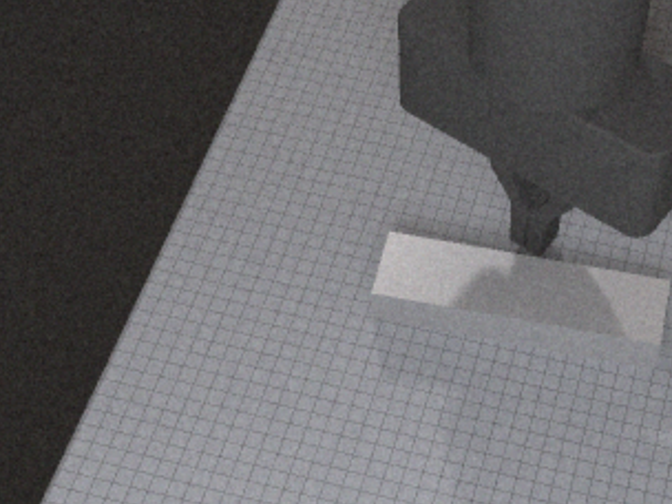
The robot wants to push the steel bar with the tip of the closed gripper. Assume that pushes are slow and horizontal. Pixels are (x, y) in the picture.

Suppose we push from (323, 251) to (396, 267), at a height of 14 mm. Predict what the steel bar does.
It slides along with almost no turn.
